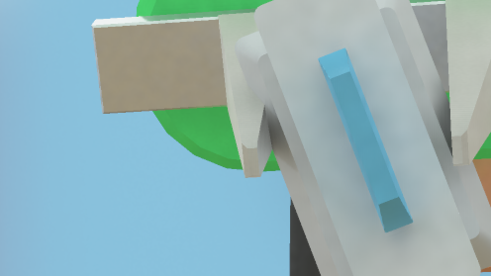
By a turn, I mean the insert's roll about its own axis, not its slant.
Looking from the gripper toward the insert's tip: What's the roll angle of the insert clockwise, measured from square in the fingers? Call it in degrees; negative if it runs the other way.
18
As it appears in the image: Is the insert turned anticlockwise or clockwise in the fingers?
anticlockwise
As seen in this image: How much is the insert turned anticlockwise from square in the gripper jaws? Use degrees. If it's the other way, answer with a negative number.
18
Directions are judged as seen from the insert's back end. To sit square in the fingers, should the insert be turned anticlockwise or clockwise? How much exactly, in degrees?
18° anticlockwise
